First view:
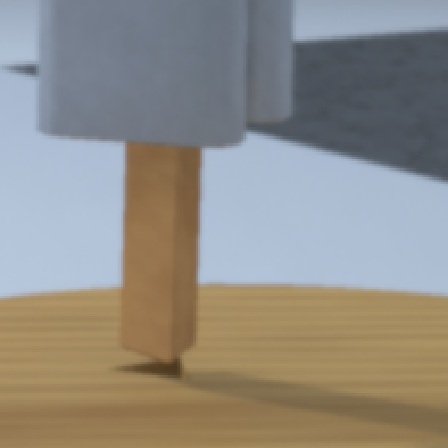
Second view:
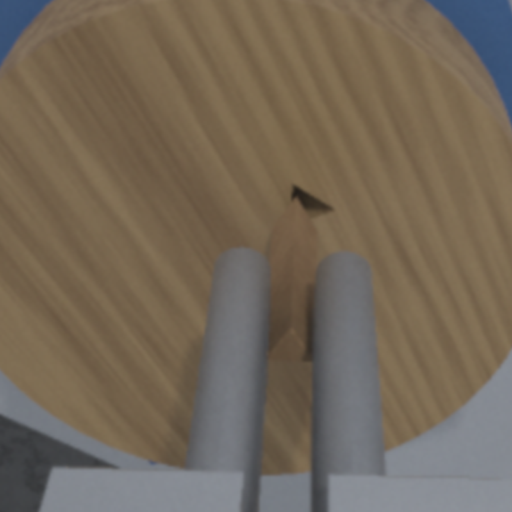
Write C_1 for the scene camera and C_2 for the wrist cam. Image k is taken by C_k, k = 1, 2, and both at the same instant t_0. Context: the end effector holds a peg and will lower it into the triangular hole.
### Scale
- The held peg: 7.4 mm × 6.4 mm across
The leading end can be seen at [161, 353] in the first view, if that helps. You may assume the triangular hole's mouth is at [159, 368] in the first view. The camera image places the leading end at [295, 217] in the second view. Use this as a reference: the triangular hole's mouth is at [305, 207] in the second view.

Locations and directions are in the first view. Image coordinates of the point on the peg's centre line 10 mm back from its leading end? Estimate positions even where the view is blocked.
[164, 250]

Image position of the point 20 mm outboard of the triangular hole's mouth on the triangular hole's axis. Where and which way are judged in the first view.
[163, 162]

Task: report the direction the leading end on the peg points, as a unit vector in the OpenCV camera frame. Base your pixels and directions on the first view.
[-0.02, 0.99, 0.16]

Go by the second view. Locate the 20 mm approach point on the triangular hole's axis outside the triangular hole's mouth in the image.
[304, 282]

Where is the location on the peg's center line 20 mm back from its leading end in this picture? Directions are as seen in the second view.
[292, 296]

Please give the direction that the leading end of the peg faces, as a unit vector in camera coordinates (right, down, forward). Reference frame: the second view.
[-0.02, -0.65, 0.76]

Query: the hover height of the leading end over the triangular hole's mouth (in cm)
0.19

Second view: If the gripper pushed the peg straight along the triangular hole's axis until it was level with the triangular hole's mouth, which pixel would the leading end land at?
[295, 210]

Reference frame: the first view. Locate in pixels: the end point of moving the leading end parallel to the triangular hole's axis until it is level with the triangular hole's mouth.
[161, 373]

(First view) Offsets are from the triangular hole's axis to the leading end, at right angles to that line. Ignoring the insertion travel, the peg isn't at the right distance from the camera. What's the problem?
It's too close to the camera.

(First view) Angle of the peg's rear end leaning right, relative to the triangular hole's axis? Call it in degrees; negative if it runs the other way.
1

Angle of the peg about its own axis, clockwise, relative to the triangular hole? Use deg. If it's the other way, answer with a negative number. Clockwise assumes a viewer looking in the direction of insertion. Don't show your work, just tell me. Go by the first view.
27

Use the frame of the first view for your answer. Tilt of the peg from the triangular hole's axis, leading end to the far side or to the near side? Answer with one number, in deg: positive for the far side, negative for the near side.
0
